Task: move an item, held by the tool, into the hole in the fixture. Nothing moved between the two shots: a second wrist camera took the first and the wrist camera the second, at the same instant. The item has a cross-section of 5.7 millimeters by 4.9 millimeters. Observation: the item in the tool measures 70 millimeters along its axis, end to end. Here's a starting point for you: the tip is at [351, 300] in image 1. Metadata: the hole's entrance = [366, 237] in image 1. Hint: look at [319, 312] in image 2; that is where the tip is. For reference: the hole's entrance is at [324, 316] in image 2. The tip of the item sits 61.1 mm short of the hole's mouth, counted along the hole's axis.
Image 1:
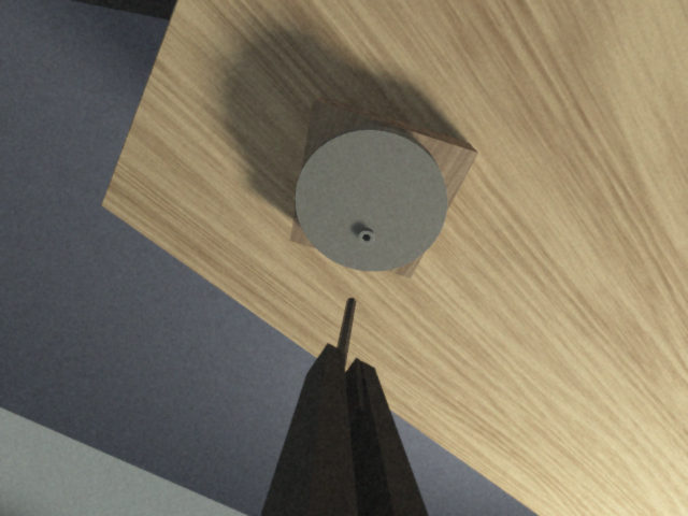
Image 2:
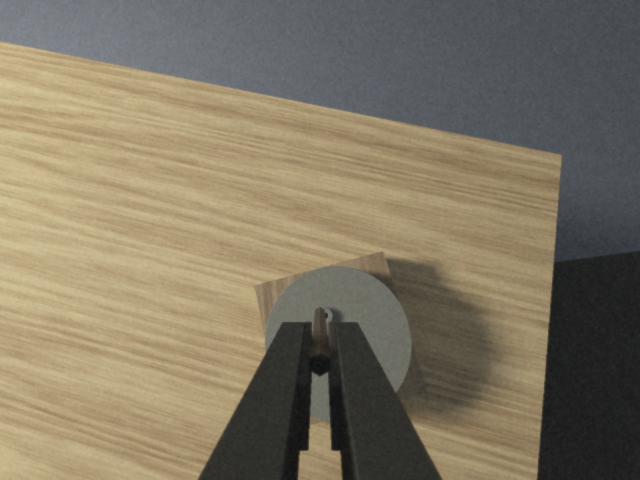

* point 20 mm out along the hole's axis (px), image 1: [363, 252]
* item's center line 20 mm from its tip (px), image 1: [347, 324]
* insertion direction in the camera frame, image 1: [0.16, -0.56, 0.81]
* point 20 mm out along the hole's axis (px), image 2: [324, 318]
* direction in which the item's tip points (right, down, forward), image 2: [0.00, 0.11, 0.99]
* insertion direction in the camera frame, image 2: [0.03, 0.20, 0.98]
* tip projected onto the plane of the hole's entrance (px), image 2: [322, 305]
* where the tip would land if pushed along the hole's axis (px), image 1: [362, 245]
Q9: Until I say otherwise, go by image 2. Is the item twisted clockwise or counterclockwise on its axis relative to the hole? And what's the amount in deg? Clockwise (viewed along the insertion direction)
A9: Unclear from this view: somewhere between 29° clockwise and 1° counterclockwise. I'd look again from closer, or from another side.
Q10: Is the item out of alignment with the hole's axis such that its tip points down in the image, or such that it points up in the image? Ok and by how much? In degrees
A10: 5° up
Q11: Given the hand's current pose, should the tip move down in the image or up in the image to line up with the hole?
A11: down
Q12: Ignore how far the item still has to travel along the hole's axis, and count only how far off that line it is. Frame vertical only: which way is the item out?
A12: Toward the top
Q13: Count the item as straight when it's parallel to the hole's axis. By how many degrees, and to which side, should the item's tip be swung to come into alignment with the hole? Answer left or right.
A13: 2 degrees, right
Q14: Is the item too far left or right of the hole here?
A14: left
